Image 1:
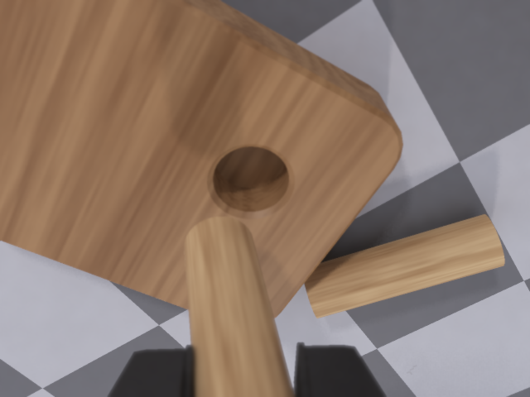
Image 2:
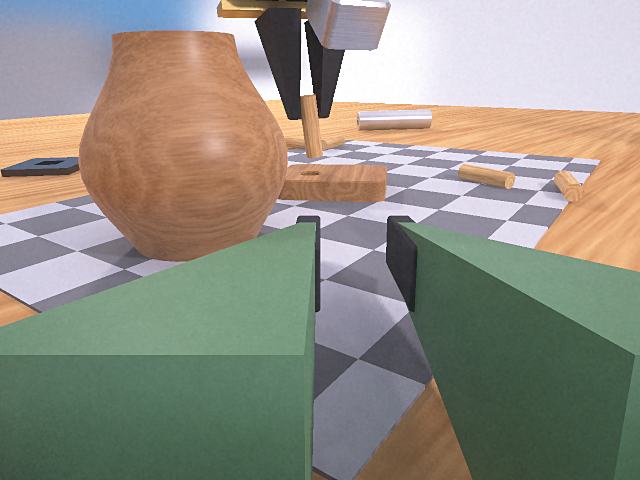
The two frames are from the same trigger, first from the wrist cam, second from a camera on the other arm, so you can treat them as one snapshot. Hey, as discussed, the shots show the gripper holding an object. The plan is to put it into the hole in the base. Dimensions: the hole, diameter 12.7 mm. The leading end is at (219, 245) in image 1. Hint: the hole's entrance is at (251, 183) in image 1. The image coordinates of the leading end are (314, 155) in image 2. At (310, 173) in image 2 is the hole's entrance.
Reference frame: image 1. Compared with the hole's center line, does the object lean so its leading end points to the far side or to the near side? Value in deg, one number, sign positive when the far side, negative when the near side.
3
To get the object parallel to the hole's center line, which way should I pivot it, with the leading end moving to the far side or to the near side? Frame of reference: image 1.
Near side
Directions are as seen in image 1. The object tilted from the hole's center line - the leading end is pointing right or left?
Left
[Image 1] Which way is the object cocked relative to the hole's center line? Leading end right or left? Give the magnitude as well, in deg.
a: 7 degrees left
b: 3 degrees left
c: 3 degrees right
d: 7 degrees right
a
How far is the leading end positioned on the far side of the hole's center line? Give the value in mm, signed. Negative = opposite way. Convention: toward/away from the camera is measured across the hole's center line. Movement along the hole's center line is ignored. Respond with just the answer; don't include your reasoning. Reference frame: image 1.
5.4
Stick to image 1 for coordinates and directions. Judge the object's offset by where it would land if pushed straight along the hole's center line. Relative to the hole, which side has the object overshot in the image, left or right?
Left
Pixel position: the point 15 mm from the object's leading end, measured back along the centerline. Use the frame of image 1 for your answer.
(230, 311)
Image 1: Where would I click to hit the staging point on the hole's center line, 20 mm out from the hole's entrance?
(254, 260)
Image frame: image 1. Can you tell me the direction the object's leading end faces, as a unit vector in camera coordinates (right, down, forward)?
[-0.17, -0.50, 0.85]
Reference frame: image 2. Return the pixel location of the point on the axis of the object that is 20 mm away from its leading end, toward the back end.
(310, 125)
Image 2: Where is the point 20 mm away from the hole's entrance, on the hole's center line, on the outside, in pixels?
(309, 141)
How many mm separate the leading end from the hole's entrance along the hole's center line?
9.9 mm
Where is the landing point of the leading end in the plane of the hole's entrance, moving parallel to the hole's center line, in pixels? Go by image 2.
(315, 171)
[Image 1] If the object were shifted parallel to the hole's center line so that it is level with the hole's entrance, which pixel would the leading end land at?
(220, 210)
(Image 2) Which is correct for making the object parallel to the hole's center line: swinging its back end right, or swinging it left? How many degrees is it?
6 degrees right
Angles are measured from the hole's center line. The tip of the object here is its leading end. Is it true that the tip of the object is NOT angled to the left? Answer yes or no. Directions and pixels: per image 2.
yes
